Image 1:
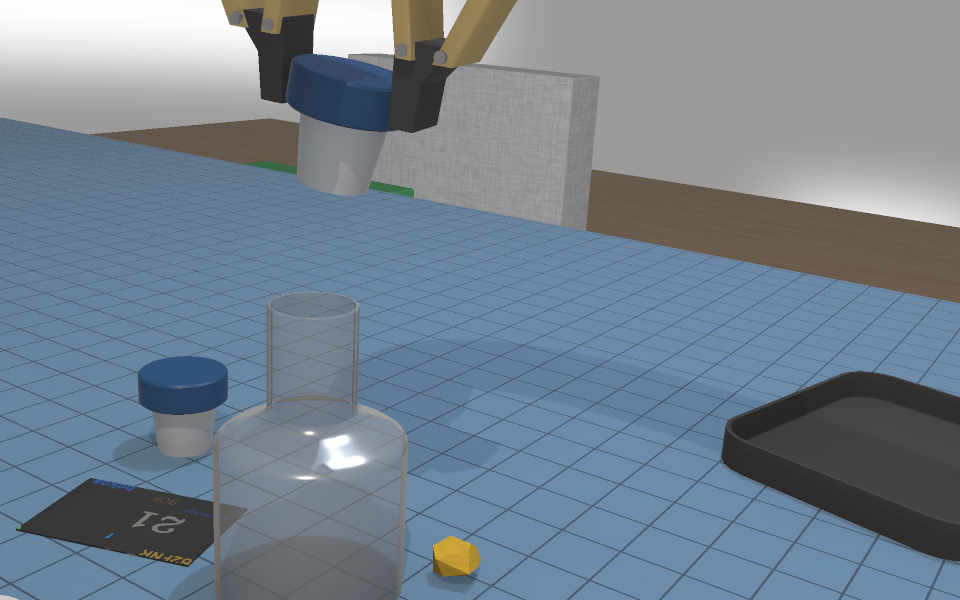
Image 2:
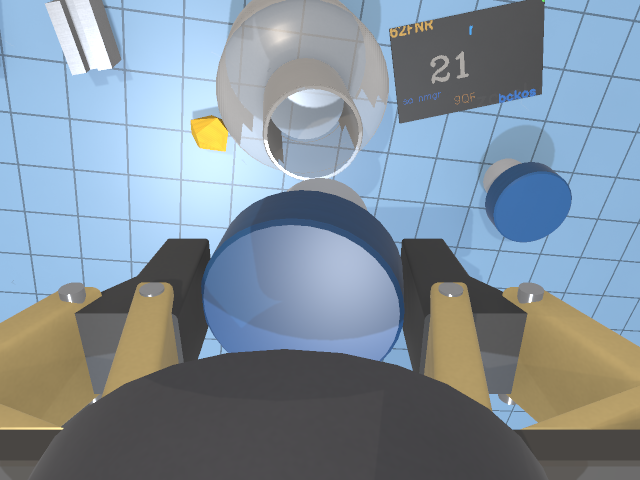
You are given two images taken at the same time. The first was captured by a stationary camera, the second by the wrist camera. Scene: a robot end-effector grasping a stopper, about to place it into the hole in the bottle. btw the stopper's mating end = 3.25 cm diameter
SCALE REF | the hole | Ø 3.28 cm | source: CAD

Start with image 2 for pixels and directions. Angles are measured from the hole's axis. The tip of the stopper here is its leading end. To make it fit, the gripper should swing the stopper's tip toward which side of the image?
Left

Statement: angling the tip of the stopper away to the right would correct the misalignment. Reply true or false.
false

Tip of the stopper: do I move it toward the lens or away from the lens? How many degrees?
Toward the lens, 3°

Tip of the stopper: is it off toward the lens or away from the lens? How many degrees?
Away from the lens, 3°

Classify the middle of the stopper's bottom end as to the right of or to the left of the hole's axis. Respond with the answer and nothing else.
Left

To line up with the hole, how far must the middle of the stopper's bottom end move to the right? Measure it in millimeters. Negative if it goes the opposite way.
3

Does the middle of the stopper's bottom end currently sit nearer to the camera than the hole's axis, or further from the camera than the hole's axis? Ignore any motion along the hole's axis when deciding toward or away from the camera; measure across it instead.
Further

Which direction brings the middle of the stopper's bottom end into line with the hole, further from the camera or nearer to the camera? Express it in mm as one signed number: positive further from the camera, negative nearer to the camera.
-10
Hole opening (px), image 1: (313, 304)
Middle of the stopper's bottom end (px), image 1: (332, 182)
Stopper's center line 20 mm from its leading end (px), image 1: (342, 132)
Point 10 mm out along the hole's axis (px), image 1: (314, 279)
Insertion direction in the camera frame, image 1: [-0.06, 0.96, 0.29]
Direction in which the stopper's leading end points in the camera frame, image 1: [-0.24, 0.90, 0.37]
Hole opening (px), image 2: (313, 135)
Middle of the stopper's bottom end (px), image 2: (322, 221)
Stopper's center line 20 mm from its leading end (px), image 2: (313, 257)
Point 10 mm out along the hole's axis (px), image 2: (315, 145)
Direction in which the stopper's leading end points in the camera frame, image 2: [0.12, -0.49, 0.86]
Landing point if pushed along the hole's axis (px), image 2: (310, 162)
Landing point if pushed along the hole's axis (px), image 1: (330, 298)
